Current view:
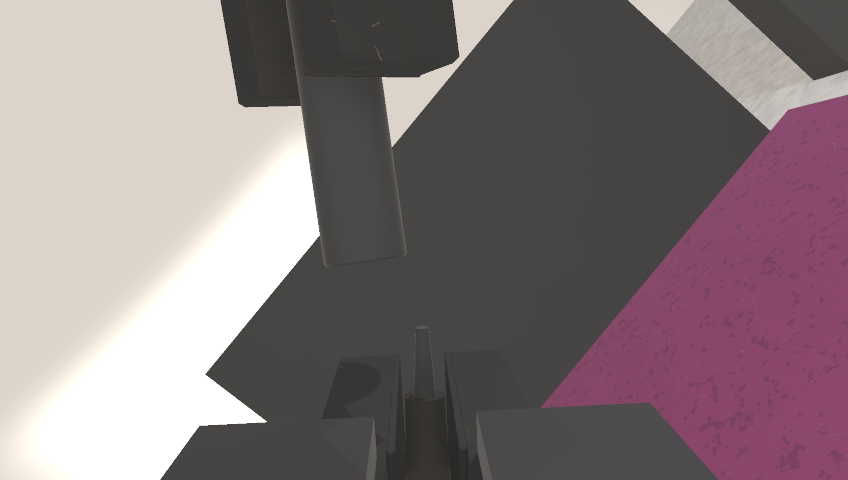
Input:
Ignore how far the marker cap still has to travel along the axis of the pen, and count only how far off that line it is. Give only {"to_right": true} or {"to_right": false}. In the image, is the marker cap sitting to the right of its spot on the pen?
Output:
{"to_right": false}
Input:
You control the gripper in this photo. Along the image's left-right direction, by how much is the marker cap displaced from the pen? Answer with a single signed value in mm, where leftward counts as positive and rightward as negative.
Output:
+8 mm
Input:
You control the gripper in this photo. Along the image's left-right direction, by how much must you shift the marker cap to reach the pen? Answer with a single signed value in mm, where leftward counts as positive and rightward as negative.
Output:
-8 mm
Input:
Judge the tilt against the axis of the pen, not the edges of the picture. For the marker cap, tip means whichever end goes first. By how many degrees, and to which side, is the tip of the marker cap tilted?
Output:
6° to the right
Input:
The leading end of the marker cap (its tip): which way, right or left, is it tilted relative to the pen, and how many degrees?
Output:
Right, 6°
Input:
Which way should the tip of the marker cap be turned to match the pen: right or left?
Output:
Left
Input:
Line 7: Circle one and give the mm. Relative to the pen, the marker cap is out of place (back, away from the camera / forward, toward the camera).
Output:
Forward, toward the camera, 6 mm
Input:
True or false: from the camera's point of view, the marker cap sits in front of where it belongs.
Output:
True
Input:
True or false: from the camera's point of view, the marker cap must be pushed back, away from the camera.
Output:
True
